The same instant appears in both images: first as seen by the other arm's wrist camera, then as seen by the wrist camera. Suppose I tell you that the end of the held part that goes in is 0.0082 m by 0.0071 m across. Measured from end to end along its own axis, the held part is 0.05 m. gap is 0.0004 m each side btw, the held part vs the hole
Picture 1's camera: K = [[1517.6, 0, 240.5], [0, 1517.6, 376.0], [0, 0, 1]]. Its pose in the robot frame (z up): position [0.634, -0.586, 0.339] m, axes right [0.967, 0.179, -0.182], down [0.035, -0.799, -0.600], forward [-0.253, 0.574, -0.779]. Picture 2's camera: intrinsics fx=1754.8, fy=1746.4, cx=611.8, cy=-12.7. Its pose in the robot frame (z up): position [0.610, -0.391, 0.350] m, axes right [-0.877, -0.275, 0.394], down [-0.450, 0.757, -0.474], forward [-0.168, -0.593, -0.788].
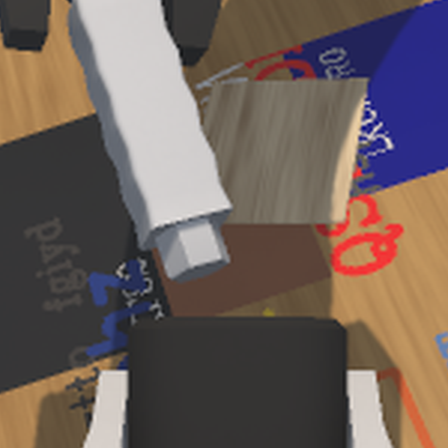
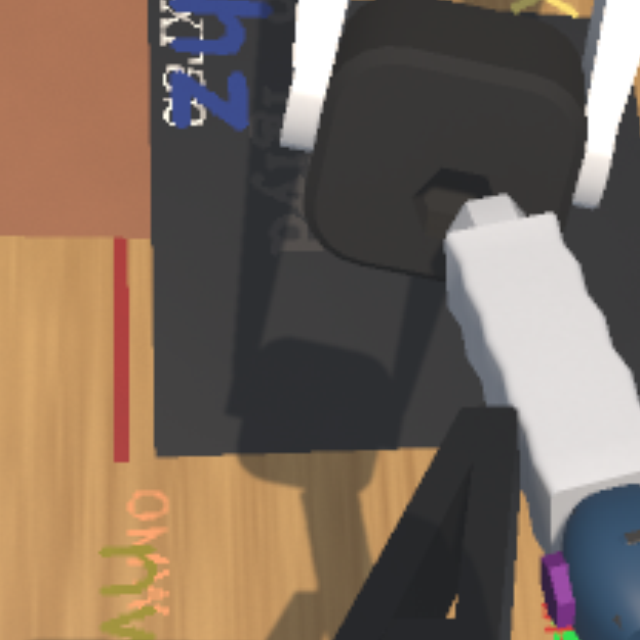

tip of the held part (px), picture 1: (200, 271)
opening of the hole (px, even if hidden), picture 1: (223, 323)
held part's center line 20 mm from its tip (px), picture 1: (149, 122)
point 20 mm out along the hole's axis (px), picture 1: (223, 162)
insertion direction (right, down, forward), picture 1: [0.00, 1.00, -0.02]
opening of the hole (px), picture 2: (455, 206)
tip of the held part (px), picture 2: (486, 225)
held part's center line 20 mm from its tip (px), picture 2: (547, 368)
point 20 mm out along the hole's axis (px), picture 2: (446, 312)
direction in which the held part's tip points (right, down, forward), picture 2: [-0.32, -0.51, 0.80]
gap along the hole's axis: 6.3 mm
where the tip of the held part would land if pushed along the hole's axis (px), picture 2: (488, 194)
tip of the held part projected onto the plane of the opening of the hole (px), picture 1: (200, 322)
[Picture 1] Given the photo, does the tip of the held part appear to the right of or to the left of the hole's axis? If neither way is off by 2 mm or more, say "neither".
left
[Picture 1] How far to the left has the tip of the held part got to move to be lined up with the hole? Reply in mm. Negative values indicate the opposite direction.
-2.9
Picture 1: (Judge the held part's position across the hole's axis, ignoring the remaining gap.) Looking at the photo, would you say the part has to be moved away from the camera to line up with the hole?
Yes
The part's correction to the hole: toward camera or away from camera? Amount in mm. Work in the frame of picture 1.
Away from camera, 1.9 mm.
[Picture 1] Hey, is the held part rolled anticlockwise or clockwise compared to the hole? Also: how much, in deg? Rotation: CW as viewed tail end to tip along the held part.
anticlockwise, 15 deg
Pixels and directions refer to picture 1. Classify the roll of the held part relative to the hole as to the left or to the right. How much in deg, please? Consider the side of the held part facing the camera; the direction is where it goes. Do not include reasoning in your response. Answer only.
right, 15 deg
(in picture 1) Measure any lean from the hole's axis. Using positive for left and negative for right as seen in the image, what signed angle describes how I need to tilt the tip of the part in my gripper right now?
19°
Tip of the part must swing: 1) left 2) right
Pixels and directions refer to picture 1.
1
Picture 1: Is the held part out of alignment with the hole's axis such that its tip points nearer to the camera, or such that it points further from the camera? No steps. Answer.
nearer
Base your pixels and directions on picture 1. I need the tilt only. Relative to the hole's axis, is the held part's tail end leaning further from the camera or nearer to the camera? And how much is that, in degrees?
further, 8 deg
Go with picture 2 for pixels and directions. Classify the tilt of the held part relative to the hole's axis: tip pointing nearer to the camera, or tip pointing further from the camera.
nearer
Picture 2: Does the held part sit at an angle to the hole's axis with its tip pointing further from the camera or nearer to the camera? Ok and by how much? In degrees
nearer, 10 deg
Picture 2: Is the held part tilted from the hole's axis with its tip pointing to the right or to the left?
left
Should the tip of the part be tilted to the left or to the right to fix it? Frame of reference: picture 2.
The tip should be tilted to the right.
